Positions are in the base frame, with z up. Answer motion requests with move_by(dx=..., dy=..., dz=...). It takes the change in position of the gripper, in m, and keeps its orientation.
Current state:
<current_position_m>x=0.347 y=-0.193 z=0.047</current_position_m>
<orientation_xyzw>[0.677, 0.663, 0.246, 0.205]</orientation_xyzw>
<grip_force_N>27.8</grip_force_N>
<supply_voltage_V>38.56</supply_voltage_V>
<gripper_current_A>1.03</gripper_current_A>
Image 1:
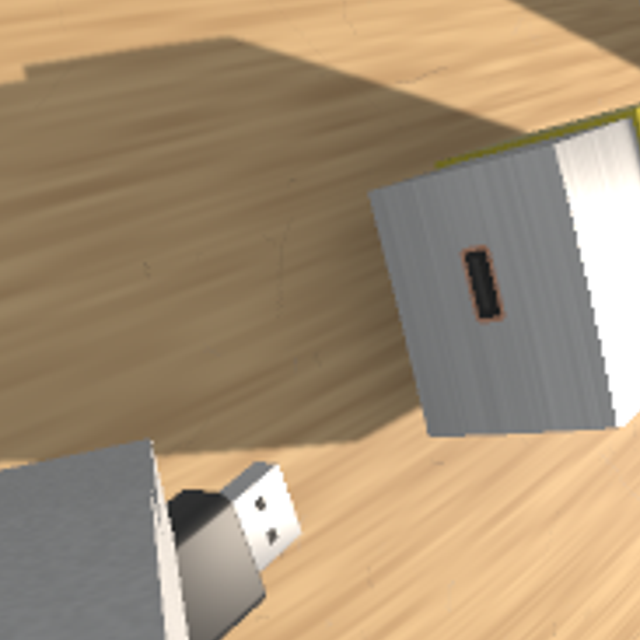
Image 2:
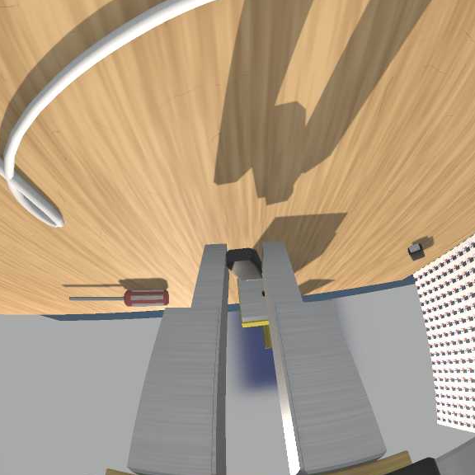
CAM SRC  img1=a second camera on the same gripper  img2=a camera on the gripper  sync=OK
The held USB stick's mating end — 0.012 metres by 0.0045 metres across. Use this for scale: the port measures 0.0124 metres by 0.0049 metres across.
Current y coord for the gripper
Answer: -0.193 m

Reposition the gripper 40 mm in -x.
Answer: move_by(dx=-0.040, dy=0.000, dz=0.000)
